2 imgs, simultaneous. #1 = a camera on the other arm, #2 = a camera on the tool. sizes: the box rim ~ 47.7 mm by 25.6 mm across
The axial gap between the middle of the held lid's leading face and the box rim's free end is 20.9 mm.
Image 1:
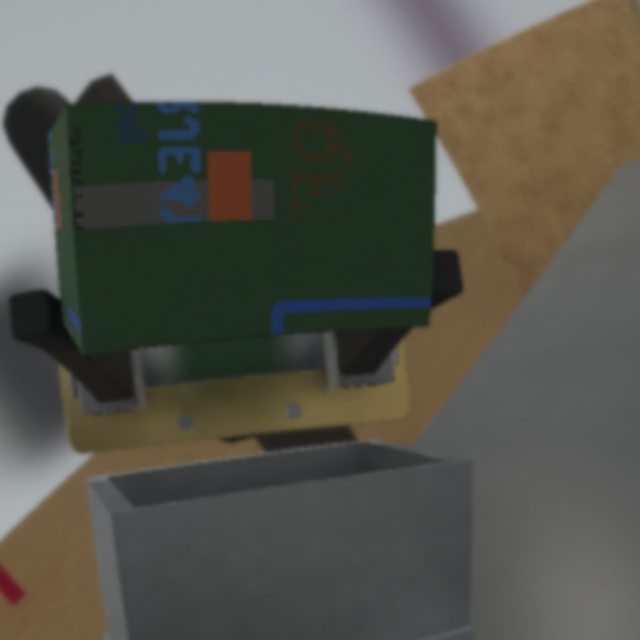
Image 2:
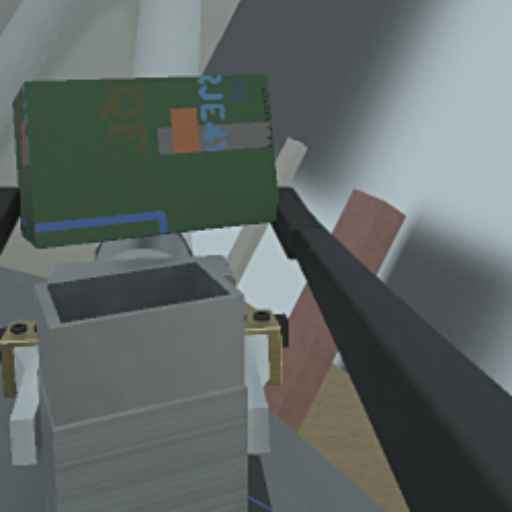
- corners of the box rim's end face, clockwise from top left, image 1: (85, 478), (376, 439), (472, 460), (110, 514)
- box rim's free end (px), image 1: (272, 467)
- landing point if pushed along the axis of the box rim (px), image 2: (147, 317)
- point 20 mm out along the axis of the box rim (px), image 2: (133, 213)

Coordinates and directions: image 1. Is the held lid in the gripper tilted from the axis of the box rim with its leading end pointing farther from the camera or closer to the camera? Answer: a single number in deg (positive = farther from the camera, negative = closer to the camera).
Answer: 13

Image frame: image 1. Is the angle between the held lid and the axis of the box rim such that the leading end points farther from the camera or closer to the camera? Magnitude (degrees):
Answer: farther, 13°

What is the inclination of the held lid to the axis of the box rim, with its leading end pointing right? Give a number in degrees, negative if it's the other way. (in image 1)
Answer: -4

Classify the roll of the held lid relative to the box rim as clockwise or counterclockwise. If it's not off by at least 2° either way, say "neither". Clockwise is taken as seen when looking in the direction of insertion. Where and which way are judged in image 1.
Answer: neither
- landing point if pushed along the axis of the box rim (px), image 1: (247, 452)
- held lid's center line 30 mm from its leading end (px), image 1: (233, 125)

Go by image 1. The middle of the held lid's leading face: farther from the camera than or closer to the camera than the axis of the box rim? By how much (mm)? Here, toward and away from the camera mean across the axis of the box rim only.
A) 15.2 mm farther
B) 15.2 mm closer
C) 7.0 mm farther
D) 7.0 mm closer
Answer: A

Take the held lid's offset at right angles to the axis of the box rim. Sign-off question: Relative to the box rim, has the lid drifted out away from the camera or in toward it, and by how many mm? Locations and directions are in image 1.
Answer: Out away from the camera, 15.2 mm
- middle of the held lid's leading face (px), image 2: (144, 229)
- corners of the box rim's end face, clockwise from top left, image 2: (34, 283), (203, 258), (245, 295), (49, 329)
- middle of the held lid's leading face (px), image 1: (237, 319)
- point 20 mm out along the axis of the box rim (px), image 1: (261, 318)
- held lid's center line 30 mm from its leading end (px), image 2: (134, 94)
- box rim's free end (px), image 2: (136, 289)

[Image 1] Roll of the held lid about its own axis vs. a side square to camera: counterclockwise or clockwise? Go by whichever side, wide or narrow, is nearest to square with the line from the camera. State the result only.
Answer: counterclockwise

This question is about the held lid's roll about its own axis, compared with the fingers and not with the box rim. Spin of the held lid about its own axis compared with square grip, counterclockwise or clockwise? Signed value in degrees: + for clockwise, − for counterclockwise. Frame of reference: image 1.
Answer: -17

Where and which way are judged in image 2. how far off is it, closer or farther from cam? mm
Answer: closer, 15.4 mm

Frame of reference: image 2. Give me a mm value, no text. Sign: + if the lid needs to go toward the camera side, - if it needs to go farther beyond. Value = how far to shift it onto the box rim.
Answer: -15.4
